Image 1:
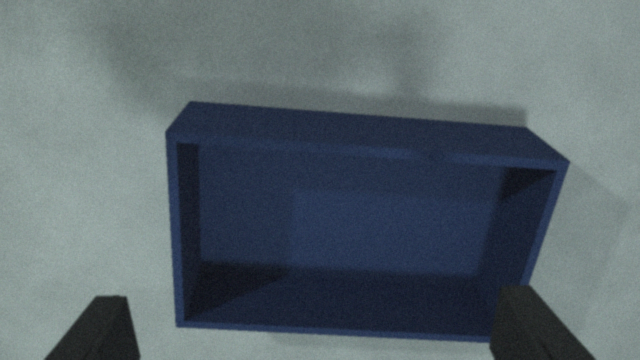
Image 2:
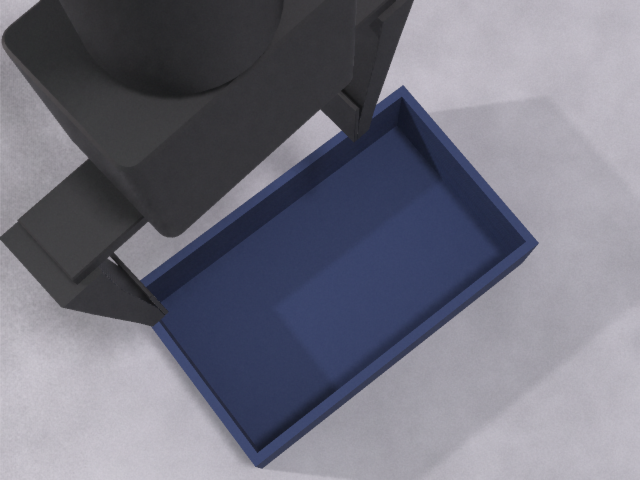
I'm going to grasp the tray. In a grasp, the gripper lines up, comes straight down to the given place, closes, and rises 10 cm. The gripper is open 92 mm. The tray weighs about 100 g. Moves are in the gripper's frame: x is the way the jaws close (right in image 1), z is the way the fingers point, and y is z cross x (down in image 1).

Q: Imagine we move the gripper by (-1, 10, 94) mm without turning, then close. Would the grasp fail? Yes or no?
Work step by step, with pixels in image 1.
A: Open fingertips: (207, 195) and (414, 190)
Their height above the table: 20 mm
Way in: a finger hits the tray at (180, 235).
Answer: Yes
